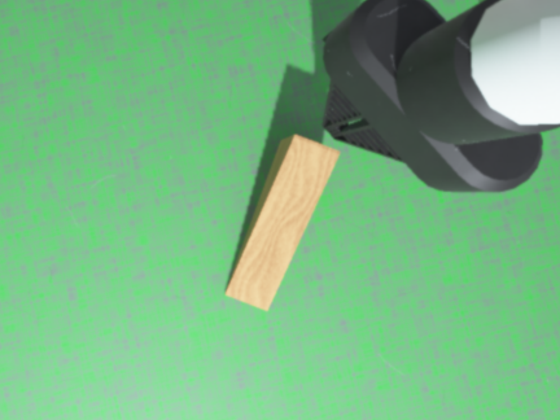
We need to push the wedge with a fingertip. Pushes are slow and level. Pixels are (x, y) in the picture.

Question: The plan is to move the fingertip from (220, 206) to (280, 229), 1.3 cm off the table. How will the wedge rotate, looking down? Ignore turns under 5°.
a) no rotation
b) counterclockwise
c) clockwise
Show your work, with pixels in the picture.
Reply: In the picture, it goes mostly right.
The center of mass is at (286, 202).
The push's line passes below the center of mass.
Pushing right, below the center of mass, turns it counterclockwise.
Answer: b
